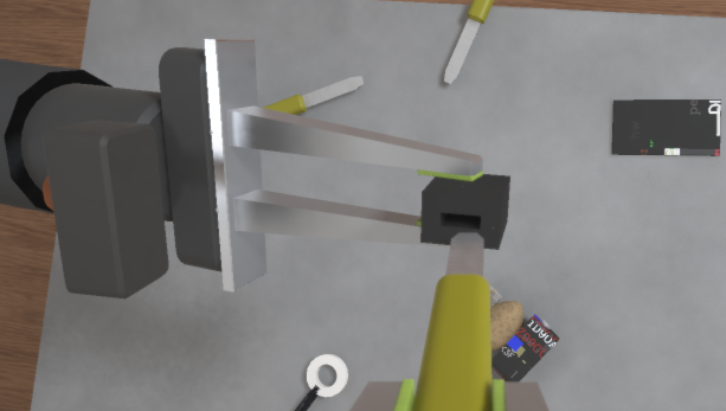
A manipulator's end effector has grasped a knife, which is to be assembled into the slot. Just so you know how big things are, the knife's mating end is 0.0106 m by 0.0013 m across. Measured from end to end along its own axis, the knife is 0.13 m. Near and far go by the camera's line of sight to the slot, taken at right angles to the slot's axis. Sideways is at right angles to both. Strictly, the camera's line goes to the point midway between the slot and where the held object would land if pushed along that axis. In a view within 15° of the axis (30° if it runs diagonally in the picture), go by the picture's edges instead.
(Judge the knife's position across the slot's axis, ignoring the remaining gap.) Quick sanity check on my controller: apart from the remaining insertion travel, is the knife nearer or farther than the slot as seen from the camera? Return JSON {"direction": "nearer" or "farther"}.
{"direction": "farther"}
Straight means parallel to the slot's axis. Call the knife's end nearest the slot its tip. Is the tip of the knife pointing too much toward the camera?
No
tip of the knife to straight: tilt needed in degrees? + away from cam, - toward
-4°
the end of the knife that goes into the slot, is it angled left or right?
left
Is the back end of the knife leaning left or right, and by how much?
Right, 6°
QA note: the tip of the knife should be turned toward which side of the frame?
Right
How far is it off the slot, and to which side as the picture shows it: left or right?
4.3 mm to the right
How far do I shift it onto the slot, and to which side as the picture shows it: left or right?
4.3 mm to the left
